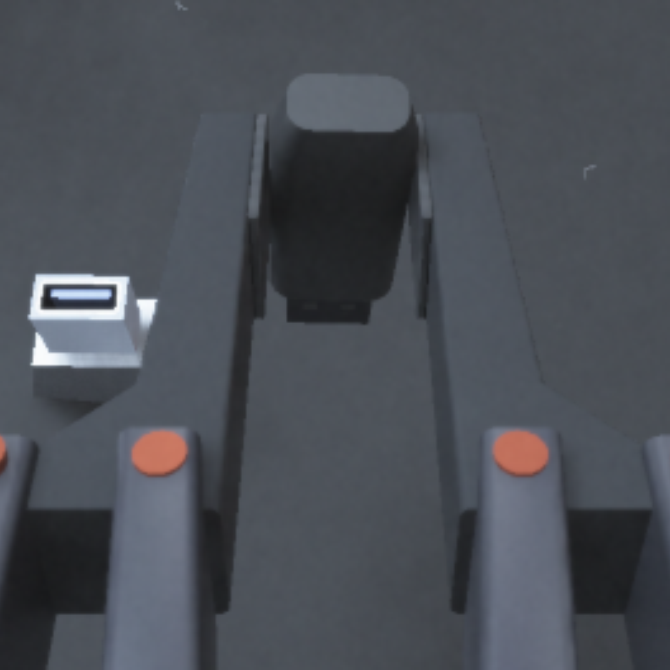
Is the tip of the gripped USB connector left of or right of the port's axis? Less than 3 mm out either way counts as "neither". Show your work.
Tip at (327, 310), port at (79, 297)
Gap along the axis ≈ 17.5 mm
Pushed straight in, it lands at (328, 355)
Its miss has a component of 227.4 px right
Scale that way ≈ 6.28 px/mm
Offset = 227.4 / 6.28 = 36.2 mm
So: right
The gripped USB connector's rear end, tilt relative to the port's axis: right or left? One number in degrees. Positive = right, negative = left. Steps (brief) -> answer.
Tip at (327, 310)
50 mm back along its center line: (347, 109)
If it were straight, that would be at (323, 123)
The difference has a component of 27.7 px right
At about 9.0 px/mm, that's 27.7 / 9.0 = 3.1 mm
Its rear end leans asin(3.1 / 50) = 4° that way, so its tip points left
So: 4
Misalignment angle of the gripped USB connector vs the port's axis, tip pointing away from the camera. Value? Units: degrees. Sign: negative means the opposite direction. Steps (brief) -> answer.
If it were straight, the gripped USB connector would be seen about 24° from end-on
It's seen about 26° from end-on
Its rear end leans 26 - 24 = 2° farther from the camera, so its tip points closer to the camera
So: -2
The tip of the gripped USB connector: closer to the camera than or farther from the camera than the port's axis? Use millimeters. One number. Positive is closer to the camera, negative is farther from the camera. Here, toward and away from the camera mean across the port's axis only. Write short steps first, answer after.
Tip at (327, 310), port at (79, 297)
Gap along the axis ≈ 17.5 mm
Pushed straight in, it lands at (328, 355)
Its miss has a component of 119.6 px closer to the camera
Scale that way ≈ 5.69 px/mm
Offset = 119.6 / 5.69 = 21.0 mm
So: 21.0
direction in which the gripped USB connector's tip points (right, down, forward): [-0.05, 0.52, 0.85]
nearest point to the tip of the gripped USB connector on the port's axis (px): (57, 248)
